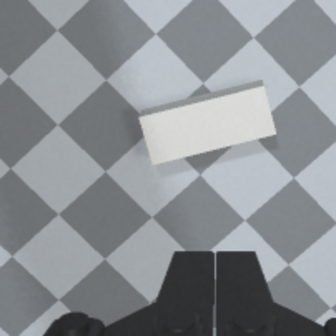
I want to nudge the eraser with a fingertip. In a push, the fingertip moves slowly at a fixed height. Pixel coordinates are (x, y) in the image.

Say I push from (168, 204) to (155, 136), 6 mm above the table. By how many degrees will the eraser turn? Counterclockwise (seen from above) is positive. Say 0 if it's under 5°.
-24
